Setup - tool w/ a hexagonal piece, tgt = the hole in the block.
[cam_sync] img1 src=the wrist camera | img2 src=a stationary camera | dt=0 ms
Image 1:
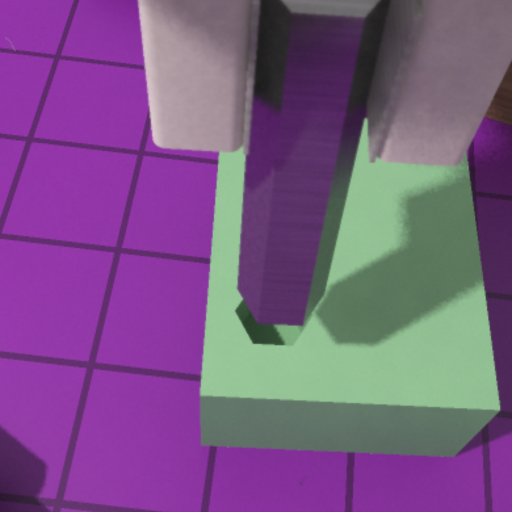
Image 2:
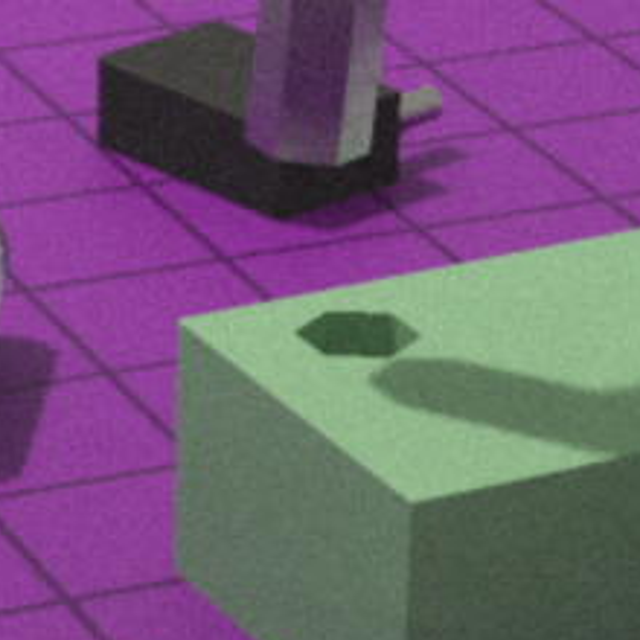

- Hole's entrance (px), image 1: (273, 312)
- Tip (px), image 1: (280, 291)
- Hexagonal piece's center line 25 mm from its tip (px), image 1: (296, 188)
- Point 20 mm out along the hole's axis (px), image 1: (282, 260)
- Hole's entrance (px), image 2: (357, 334)
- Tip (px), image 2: (306, 145)
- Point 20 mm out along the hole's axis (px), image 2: (363, 162)
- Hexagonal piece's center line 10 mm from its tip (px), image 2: (317, 54)
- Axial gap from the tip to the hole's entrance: 22.9 mm
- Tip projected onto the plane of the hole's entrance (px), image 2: (301, 343)
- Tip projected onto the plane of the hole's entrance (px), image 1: (270, 348)

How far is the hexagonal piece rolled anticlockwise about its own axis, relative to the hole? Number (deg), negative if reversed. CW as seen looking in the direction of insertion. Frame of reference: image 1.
0

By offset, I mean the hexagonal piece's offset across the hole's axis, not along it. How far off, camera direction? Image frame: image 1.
6.8 mm too close to the camera.

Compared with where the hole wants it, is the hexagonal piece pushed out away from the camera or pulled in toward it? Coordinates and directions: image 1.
Pulled in

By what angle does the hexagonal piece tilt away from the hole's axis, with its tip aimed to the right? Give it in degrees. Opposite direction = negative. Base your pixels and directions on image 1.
1

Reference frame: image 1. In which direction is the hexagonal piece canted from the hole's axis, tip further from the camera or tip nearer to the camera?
Nearer

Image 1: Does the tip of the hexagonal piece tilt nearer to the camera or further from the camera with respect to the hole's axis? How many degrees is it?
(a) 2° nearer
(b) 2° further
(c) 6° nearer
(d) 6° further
c

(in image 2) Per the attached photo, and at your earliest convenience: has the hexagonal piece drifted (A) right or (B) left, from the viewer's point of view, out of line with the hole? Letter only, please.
B
